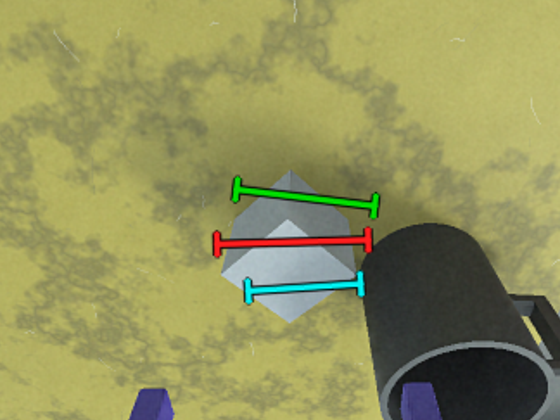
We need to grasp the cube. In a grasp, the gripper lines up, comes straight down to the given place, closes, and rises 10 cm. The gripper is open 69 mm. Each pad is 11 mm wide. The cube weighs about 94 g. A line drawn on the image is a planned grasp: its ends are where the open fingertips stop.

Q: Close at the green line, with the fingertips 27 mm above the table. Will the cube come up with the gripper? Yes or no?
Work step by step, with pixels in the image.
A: Open fingertips: [236, 189] and [374, 206]
Way in: clear.
The fingers overlap it by 20 mm from their tips.
They meet a corner or a slope.
That's too steep for friction to hold.
Answer: No
